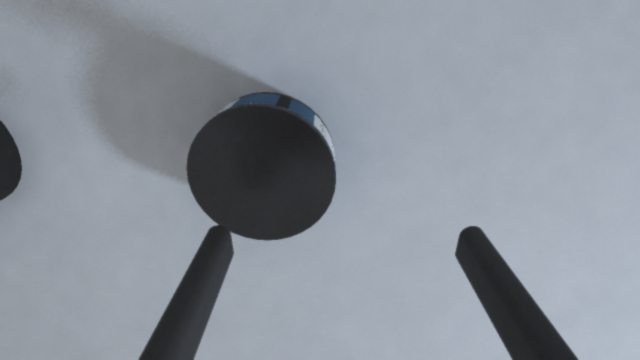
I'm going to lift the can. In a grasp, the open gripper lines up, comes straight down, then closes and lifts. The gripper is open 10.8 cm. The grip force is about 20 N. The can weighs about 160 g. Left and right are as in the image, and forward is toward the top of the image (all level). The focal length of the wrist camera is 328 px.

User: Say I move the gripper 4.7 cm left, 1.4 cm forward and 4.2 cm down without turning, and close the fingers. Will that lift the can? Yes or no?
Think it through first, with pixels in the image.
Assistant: Open fingertips: (169, 177) and (353, 177)
Their height above the table: 3.1 cm
Way in: clear.
The fingers overlap it by 0.4 cm from their tips.
Width at the pads: 8.4 cm
Once gripped, the pads press on it head-on.
Weight: about 160 g
Center of mass: (266, 167), 0.1 cm horizontally from the middle of where it's gripped
The pads can hold that.
Answer: Yes

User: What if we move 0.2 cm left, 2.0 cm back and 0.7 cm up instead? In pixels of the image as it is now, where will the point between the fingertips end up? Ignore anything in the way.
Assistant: (340, 282)

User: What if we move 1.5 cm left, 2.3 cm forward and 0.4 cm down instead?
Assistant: (313, 197)

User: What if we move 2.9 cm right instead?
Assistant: (404, 242)

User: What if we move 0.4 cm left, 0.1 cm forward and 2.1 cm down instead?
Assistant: (333, 217)
